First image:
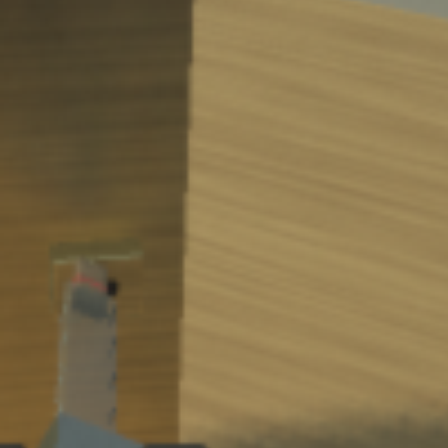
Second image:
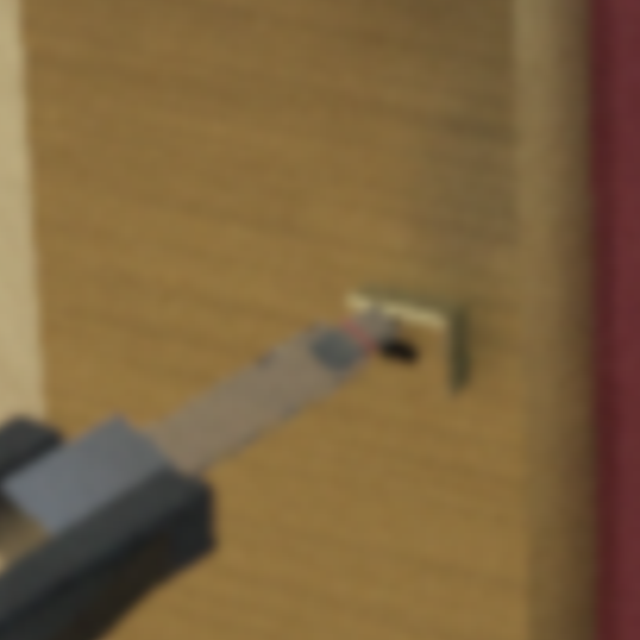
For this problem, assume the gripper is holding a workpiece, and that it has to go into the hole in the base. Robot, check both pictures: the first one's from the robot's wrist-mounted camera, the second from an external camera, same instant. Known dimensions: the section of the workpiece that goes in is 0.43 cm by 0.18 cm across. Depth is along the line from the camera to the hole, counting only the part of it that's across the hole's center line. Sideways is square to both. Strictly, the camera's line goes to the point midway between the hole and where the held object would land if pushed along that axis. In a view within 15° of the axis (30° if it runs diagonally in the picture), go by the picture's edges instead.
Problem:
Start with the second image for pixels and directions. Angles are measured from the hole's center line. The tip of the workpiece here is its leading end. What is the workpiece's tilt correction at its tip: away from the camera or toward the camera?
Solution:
The tip needs 6° away from the camera.
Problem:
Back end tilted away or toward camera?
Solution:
away
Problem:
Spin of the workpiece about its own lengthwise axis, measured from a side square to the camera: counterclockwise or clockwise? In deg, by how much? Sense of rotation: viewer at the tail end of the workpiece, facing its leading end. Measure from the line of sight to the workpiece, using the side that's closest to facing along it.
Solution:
Can't tell exactly from this view: somewhere between 5 degrees clockwise and 39 degrees counterclockwise. I'd look again from closer, or from another side.
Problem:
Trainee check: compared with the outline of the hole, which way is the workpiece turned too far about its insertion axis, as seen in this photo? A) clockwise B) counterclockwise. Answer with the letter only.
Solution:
A
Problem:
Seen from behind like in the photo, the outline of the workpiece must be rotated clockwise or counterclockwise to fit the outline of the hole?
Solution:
counterclockwise
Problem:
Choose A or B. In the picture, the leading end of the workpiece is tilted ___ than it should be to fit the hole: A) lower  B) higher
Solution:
A
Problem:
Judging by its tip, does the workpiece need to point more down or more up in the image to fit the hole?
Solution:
up
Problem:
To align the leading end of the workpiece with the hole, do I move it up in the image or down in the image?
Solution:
Down
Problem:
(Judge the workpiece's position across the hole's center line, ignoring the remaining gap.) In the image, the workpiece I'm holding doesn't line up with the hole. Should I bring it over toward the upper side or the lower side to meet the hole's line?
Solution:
lower
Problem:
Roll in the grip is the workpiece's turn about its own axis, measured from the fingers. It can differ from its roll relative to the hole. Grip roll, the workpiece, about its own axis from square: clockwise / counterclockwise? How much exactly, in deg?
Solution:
Hard to tell from this view: probably between 55 degrees clockwise and 21 degrees clockwise. A closer look or another angle would help.
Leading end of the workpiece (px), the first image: (90, 268)
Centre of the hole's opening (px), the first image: (98, 289)
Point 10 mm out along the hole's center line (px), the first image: (109, 331)
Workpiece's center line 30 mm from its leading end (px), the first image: (86, 407)
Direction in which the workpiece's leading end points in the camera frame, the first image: [0.02, -0.61, 0.79]
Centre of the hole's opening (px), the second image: (396, 350)
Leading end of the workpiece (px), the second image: (384, 319)
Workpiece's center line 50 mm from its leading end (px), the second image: (63, 521)
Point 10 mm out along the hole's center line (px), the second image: (348, 391)
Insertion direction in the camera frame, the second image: [0.53, -0.34, 0.78]
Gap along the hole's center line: 0.4 mm
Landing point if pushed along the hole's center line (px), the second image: (386, 318)
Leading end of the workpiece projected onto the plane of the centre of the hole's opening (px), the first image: (90, 266)
